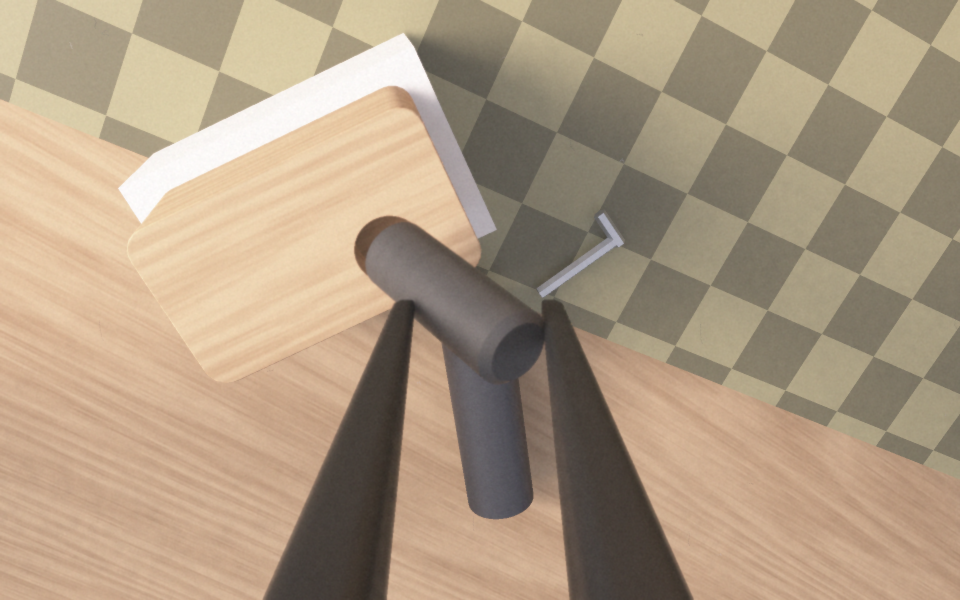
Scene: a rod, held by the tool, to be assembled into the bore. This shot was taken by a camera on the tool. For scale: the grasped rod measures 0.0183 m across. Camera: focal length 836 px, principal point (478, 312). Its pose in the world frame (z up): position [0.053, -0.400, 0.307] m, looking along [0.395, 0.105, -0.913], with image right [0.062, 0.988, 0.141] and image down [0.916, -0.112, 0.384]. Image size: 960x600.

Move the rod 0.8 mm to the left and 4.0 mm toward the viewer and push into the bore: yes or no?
No. That move goes the wrong way. Swing the rod's tail end 27 degrees to the left and 14 degrees toward the viewer, pivoting on its tip. Shift the rod 0.8 mm to the left and 4.0 mm away from the viewer. Then slide it straight in.

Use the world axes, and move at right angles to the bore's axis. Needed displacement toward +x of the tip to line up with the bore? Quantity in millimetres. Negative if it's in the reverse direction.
+4.0

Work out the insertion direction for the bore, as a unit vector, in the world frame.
[0.00, 0.00, -1.00]

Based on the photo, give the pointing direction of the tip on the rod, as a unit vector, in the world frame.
[-0.20, -0.46, -0.86]

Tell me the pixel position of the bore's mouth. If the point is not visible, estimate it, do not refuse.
(389, 249)

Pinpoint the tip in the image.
(393, 252)

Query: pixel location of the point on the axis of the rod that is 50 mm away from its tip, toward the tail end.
(516, 350)

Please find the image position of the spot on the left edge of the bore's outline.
(354, 254)

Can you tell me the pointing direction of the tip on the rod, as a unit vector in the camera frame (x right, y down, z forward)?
[-0.59, -0.47, 0.66]

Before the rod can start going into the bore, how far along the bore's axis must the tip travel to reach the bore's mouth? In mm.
14.1 mm

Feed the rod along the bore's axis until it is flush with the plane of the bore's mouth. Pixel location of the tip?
(390, 235)

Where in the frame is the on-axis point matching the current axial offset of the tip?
(392, 267)

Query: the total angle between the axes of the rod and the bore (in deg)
30 degrees
